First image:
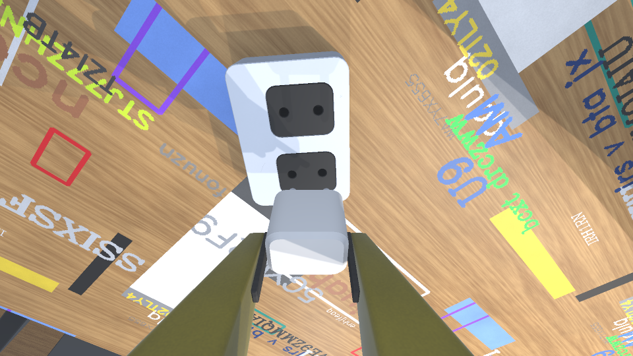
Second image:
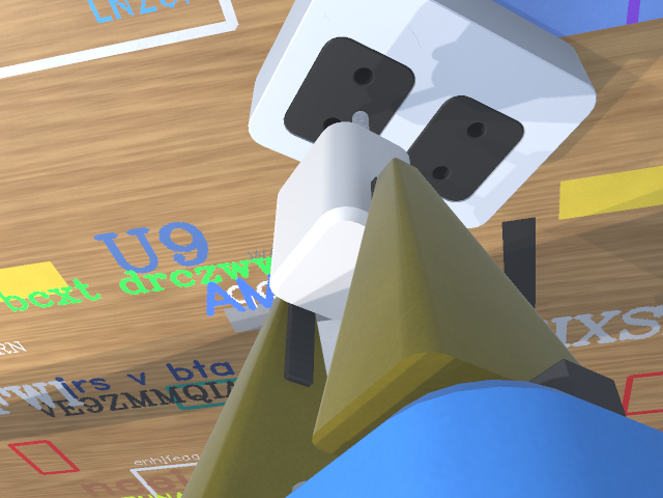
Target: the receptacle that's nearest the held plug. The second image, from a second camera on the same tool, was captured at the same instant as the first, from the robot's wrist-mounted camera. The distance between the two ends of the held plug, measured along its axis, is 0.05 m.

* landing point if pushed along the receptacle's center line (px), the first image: (310, 175)
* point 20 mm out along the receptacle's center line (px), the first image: (305, 191)
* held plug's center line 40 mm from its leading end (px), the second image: (342, 243)
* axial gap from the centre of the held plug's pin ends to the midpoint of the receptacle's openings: 18 mm
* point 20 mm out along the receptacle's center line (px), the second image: (348, 143)
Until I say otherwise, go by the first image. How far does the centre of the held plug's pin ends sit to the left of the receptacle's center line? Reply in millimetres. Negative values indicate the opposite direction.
-2
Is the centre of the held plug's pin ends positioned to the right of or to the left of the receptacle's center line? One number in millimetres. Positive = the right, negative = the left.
2
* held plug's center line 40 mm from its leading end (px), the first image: (307, 240)
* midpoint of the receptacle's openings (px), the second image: (347, 102)
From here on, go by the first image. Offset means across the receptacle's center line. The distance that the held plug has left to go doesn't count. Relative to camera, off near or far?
Far
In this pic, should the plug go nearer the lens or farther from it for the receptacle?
Nearer
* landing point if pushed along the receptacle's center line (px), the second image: (341, 105)
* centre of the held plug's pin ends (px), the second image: (341, 141)
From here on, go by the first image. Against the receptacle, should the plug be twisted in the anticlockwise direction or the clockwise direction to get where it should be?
anticlockwise
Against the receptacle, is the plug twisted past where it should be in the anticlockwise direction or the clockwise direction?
clockwise
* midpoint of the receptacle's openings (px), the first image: (307, 173)
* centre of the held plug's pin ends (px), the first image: (309, 190)
